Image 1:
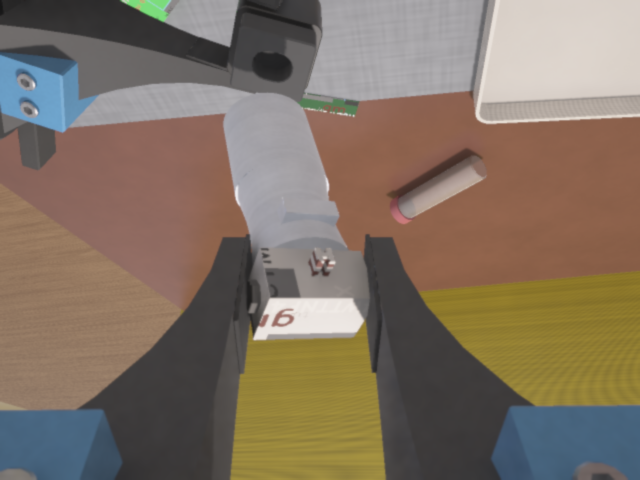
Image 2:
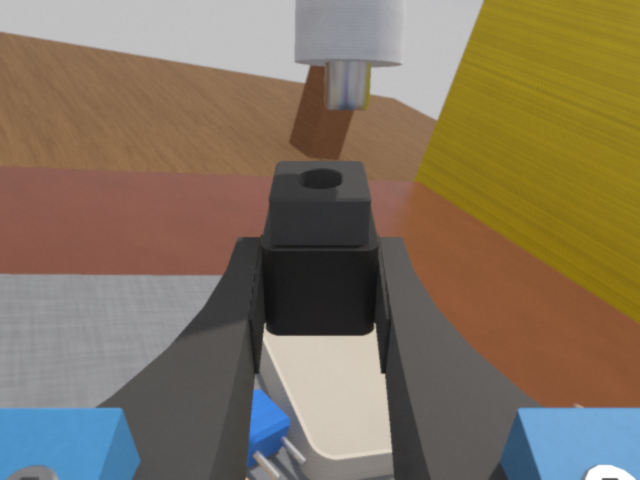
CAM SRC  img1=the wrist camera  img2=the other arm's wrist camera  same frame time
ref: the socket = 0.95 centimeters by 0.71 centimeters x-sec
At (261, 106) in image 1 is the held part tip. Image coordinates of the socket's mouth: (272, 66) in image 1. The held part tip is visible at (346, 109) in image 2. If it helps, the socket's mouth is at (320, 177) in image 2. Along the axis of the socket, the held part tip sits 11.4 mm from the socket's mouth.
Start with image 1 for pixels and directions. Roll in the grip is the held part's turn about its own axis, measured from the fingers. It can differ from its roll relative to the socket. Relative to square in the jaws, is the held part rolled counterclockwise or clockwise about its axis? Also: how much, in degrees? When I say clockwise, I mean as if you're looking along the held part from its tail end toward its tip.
Clockwise, 17 degrees
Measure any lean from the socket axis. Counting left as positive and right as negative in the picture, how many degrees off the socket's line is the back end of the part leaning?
-12°
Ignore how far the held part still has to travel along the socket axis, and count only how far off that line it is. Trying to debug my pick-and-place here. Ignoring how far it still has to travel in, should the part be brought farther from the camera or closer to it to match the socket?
Closer
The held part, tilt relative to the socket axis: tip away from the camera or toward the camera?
Toward
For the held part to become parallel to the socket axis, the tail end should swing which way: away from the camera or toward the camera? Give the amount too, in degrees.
Toward, 3 degrees
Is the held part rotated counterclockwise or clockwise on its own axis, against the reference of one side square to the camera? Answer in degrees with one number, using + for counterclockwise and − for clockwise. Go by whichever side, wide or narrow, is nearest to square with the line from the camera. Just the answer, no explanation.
-25
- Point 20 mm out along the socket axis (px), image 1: (268, 113)
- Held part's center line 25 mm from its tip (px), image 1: (280, 182)
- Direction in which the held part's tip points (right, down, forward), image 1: [-0.22, -0.75, 0.63]
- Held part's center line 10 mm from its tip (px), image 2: (348, 39)
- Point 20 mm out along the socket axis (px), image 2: (320, 48)
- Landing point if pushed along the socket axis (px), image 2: (344, 180)
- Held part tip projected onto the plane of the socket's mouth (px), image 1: (263, 80)
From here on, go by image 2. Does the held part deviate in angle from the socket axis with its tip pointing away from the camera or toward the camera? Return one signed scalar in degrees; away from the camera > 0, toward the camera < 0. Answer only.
-12
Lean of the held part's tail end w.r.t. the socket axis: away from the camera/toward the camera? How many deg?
Away, 12 degrees
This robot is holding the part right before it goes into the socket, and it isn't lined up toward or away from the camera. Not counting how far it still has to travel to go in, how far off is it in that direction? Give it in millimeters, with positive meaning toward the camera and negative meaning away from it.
+1 mm
